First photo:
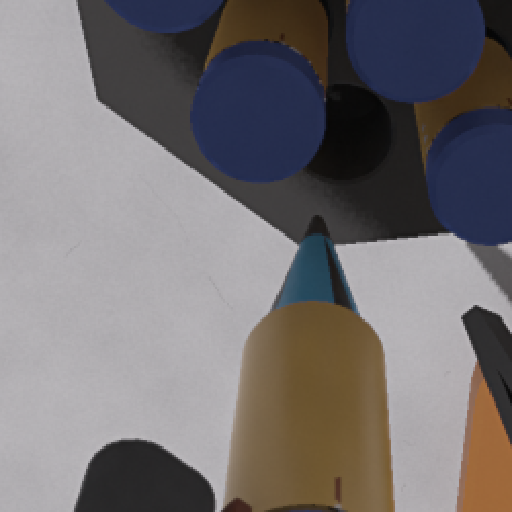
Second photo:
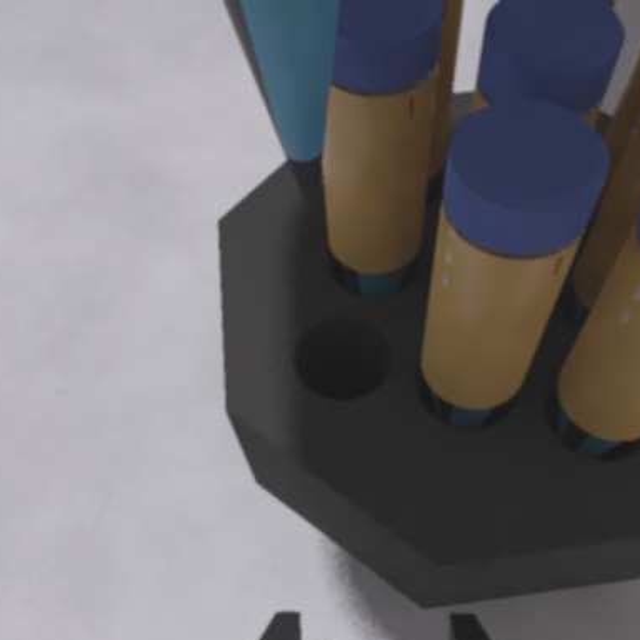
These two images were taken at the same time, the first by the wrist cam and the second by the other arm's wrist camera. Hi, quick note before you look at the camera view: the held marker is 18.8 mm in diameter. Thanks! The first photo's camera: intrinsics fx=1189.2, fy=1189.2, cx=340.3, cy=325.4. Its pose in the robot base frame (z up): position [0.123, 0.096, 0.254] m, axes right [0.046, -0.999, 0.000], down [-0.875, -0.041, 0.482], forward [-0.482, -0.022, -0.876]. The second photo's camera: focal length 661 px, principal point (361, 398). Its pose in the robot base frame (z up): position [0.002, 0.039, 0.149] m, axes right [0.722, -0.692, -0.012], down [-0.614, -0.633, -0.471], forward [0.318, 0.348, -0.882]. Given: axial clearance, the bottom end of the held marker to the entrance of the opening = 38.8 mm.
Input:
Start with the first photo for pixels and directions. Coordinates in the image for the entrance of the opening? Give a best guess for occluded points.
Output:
(342, 134)
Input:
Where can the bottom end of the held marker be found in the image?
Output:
(317, 220)
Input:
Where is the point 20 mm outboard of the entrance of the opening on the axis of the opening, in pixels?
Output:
(342, 173)
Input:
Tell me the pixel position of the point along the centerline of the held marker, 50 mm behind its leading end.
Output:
(312, 395)
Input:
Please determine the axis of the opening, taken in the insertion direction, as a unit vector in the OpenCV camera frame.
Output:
[0.00, -0.48, 0.88]
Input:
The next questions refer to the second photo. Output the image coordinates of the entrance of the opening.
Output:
(343, 355)
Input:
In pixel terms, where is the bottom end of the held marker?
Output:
(311, 202)
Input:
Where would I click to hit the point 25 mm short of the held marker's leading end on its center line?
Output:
(289, 46)
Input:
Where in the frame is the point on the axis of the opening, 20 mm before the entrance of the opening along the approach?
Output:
(339, 293)
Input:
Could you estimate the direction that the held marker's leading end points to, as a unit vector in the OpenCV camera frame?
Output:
[0.03, 0.45, 0.89]
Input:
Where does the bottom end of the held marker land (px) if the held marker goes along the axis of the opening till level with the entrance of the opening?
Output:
(326, 345)
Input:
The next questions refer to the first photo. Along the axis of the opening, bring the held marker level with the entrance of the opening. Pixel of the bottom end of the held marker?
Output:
(321, 137)
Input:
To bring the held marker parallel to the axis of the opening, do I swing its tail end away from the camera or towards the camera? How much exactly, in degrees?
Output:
towards, 2 deg
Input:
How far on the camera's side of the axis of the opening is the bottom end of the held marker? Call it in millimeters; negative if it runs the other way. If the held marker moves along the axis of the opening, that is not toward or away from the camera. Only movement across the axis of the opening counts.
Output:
-0.7
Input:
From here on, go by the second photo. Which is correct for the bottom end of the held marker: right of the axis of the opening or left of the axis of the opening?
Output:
left
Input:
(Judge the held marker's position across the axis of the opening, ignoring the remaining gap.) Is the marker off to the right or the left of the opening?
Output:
It's off to the left.
